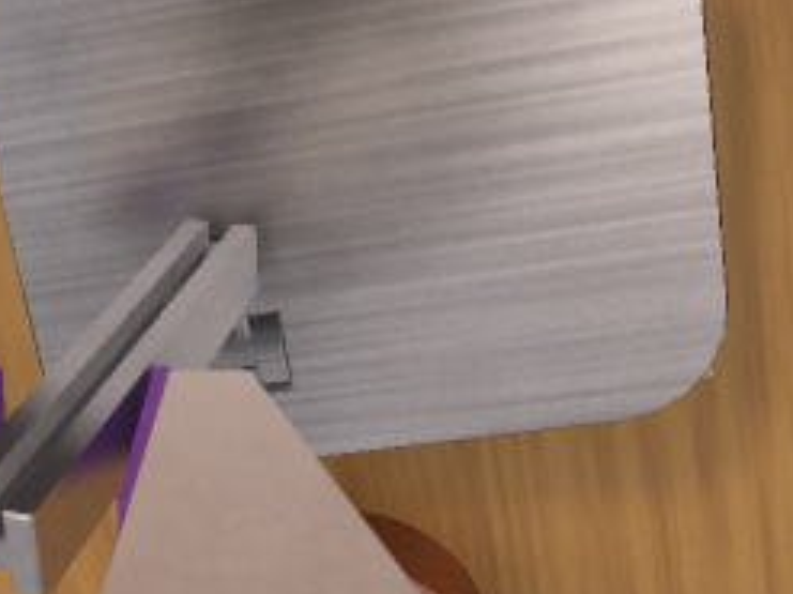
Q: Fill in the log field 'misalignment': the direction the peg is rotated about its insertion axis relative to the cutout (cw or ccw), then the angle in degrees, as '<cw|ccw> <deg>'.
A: cw 10
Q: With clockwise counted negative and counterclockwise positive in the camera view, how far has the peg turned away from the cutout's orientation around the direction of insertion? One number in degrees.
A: -10°
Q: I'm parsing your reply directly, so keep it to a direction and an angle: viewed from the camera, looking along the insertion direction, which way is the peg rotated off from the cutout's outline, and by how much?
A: clockwise 10°
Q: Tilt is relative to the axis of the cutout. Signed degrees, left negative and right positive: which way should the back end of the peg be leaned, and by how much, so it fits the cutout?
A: +8°
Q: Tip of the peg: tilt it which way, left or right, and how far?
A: 8° to the left
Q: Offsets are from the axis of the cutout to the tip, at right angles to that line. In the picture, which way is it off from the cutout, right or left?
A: left
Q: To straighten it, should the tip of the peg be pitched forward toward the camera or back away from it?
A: The tip should be pitched back away from the camera.
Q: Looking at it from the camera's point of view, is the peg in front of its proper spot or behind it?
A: front
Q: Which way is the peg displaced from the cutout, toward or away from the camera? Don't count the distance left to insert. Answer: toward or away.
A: toward
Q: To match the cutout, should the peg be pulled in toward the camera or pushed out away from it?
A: Pushed out
